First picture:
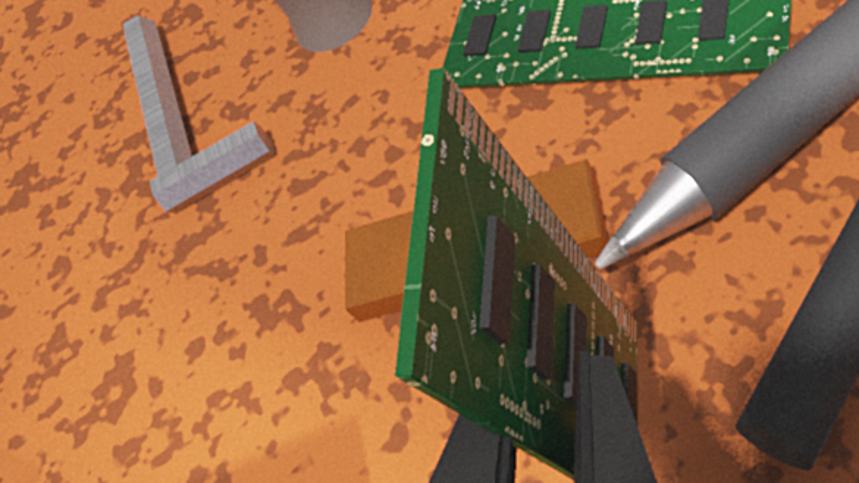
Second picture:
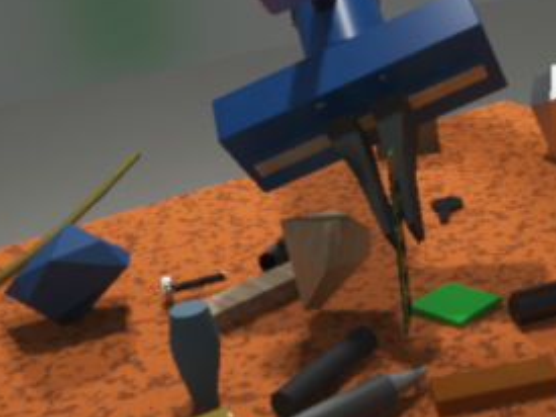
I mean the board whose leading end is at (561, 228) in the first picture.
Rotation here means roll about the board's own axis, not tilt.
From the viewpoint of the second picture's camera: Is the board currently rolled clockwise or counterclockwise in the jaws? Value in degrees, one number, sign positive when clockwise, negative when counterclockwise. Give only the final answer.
+19
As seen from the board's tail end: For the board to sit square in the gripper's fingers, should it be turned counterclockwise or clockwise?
Clockwise
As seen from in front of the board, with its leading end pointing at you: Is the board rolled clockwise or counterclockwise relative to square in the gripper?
Clockwise
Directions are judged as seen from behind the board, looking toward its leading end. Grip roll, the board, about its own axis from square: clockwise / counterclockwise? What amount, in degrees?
Counterclockwise, 19 degrees
